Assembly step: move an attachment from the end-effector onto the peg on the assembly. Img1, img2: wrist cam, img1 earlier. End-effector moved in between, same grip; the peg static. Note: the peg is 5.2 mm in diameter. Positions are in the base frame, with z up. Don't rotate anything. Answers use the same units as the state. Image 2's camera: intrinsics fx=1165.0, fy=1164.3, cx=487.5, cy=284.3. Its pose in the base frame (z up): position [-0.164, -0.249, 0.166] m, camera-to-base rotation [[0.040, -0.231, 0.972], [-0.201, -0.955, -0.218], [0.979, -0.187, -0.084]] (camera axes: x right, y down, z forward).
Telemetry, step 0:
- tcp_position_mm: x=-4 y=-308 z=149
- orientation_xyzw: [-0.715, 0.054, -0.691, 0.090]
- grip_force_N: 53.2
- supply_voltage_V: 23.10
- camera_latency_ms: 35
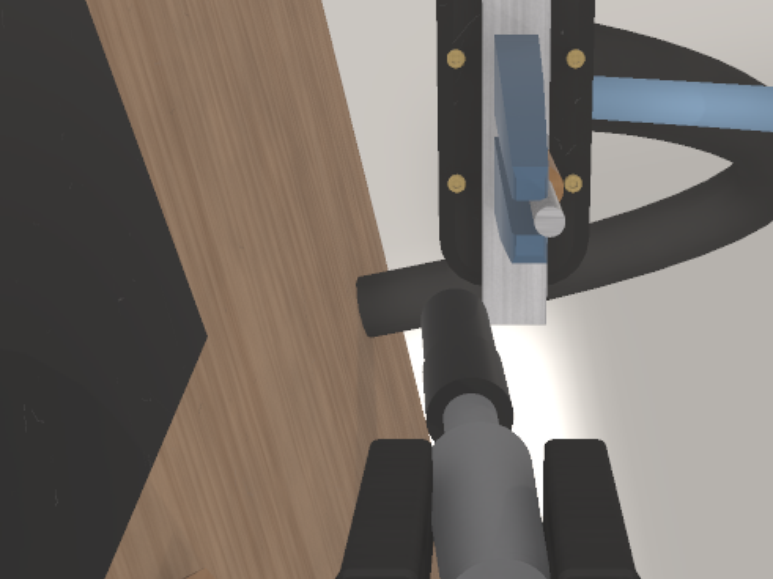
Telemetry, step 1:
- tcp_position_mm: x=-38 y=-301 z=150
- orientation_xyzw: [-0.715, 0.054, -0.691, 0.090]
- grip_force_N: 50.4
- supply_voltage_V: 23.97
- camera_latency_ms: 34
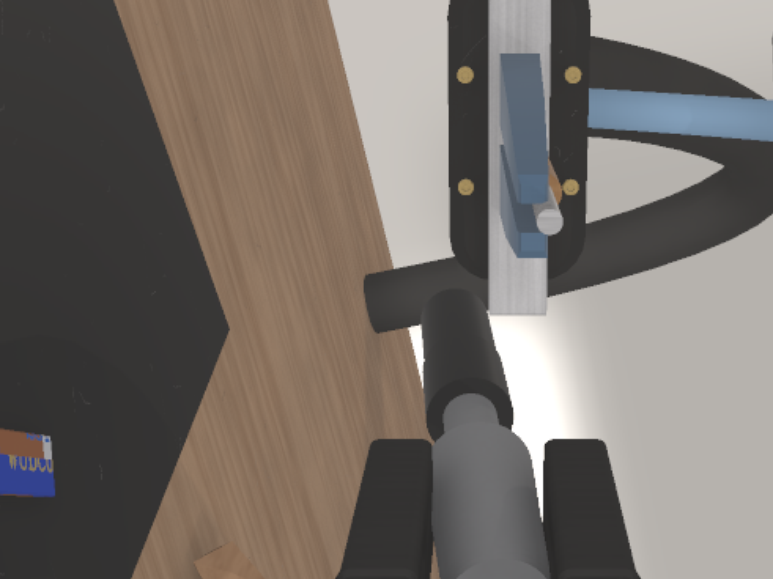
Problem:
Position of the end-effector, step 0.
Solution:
x=-4 y=-308 z=149
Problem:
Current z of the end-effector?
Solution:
150 mm
